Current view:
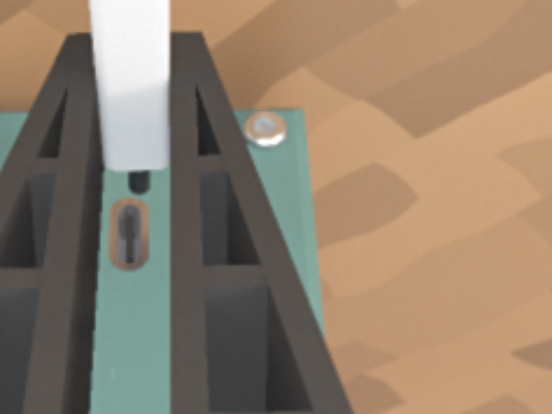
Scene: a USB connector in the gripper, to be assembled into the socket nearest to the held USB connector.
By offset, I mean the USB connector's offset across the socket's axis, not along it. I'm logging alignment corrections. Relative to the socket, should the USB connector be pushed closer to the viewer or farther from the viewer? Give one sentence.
It should be pushed closer to the viewer.

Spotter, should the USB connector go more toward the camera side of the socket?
Yes

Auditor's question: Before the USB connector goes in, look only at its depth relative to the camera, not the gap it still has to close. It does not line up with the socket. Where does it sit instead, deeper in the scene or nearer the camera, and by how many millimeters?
Deeper in the scene, 2.4 mm

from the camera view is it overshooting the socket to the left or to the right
to the right

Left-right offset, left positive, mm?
-1.5 mm

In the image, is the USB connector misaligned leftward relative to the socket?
No
